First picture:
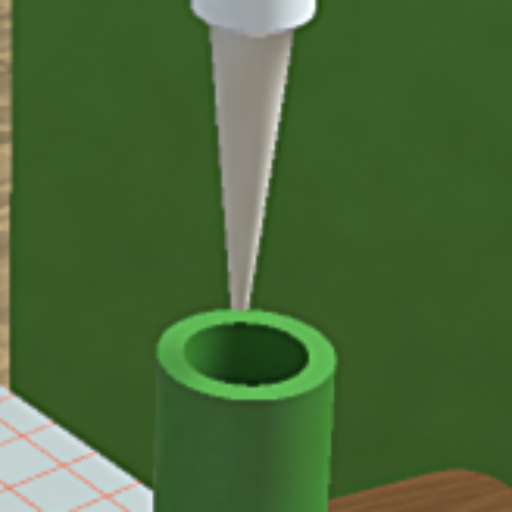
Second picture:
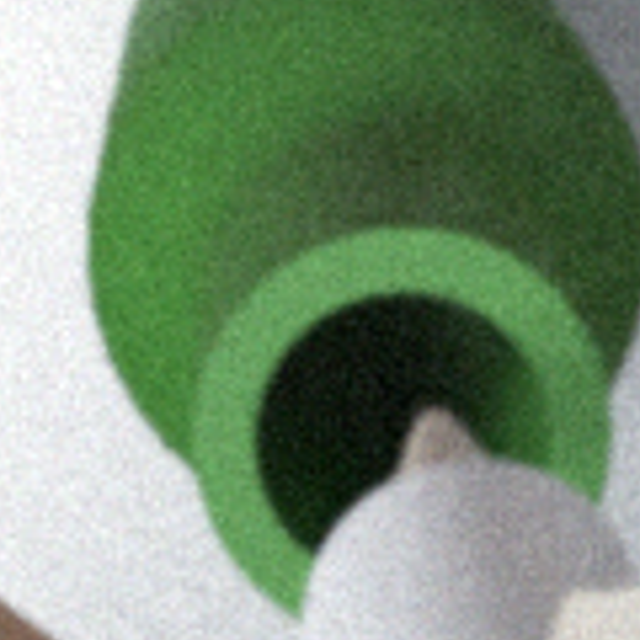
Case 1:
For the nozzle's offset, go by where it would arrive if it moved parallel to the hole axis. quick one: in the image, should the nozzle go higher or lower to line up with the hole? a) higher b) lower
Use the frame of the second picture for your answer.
b
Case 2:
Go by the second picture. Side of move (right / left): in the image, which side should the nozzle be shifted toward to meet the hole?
Left
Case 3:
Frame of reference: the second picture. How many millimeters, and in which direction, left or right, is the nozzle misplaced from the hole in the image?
1.4 mm, right
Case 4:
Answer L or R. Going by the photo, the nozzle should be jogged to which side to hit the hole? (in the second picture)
L
